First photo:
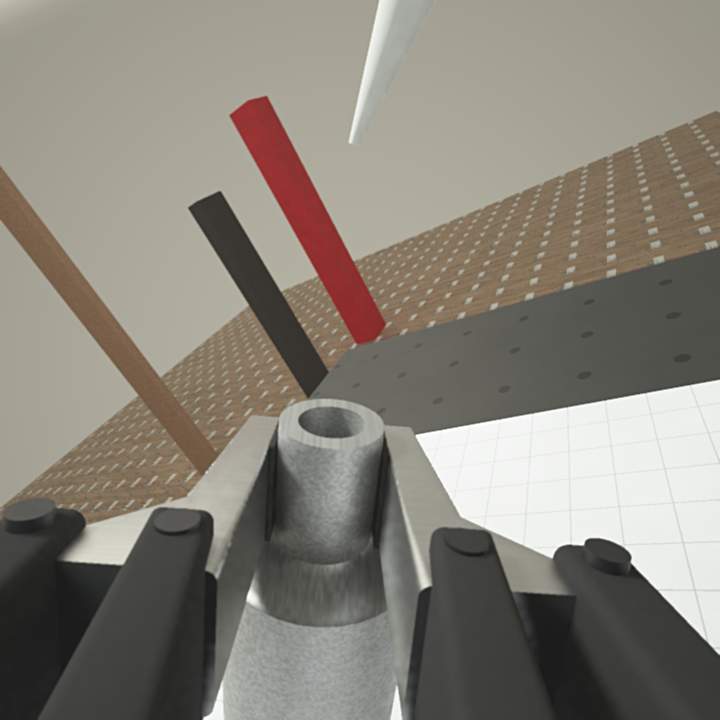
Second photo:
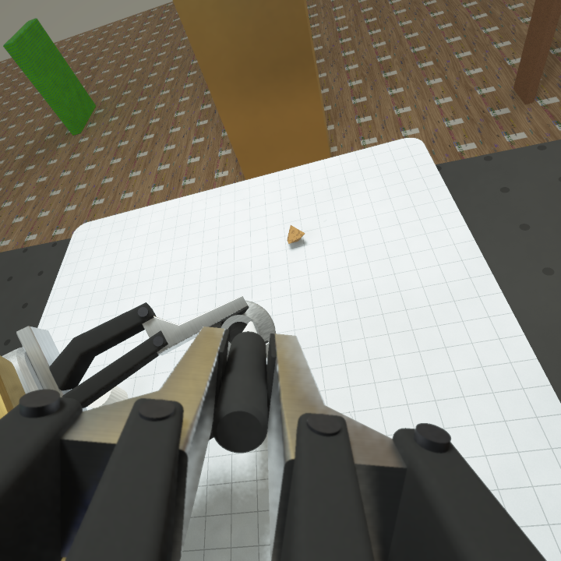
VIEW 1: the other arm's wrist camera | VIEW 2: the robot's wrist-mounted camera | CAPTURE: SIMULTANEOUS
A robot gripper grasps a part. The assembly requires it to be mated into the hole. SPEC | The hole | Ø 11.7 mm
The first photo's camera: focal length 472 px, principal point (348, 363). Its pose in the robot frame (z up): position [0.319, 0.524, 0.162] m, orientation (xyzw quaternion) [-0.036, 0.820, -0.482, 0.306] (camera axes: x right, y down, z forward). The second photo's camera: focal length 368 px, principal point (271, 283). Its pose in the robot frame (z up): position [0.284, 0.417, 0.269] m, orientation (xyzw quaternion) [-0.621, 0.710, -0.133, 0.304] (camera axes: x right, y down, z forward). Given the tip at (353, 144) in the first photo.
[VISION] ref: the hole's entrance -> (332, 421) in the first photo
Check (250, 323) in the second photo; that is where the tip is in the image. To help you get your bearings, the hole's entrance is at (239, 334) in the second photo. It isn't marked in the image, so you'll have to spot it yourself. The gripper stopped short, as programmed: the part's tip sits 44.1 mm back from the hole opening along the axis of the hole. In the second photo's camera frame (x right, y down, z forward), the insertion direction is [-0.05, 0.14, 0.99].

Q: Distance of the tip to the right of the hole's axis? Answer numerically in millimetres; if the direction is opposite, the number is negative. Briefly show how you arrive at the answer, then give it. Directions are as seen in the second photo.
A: Tip at (250, 323), hole at (239, 334)
Gap along the axis ≈ 44.1 mm
Pushed straight in, it lands at (251, 326)
Its miss has a component of 12.1 px to the right
Scale that way ≈ 2.15 px/mm
Offset = 12.1 / 2.15 = 5.6 mm
So: 5.6
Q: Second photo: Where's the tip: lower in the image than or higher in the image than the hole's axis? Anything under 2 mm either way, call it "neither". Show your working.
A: Tip at (250, 323), hole at (239, 334)
Gap along the axis ≈ 44.1 mm
Pushed straight in, it lands at (251, 326)
Its miss has a component of 7.6 px toward the top of the picture
Scale that way ≈ 2.17 px/mm
Offset = 7.6 / 2.17 = 3.5 mm
So: higher
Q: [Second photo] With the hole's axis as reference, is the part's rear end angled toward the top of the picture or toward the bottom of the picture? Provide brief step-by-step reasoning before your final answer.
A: Tip at (250, 323)
50 mm back along its center line: (243, 395)
If it were straight, that would be at (249, 315)
The difference has a component of 81.1 px toward the bottom of the picture
At about 4.76 px/mm, that's 81.1 / 4.76 = 17.0 mm
Its rear end leans asin(17.0 / 50) = 20° that way, so its tip points toward the top of the picture
So: down
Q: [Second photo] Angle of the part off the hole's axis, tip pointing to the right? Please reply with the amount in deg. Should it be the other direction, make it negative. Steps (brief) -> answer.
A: Tip at (250, 323)
50 mm back along its center line: (243, 395)
If it were straight, that would be at (249, 315)
The difference has a component of 5.2 px to the left
At about 4.68 px/mm, that's 5.2 / 4.68 = 1.1 mm
Its rear end leans asin(1.1 / 50) = 1° that way, so its tip points to the right
So: 1
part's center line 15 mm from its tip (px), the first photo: (394, 32)
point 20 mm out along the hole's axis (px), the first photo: (341, 308)
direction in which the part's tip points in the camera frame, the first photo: [-0.37, 0.79, 0.50]
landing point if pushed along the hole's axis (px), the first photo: (331, 404)
